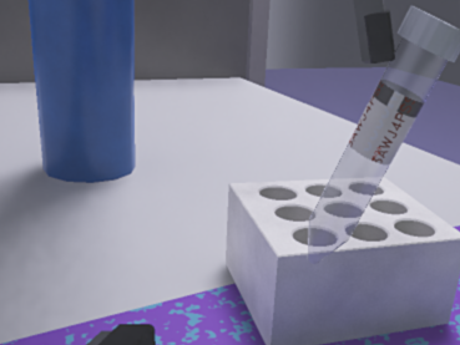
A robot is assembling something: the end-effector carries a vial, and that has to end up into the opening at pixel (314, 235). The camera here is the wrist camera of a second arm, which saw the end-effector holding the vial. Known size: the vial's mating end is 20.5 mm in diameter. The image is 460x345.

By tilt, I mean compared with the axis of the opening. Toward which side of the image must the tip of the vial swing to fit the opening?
Right

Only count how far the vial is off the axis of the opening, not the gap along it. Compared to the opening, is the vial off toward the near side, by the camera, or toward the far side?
Toward the near side, 33 mm.
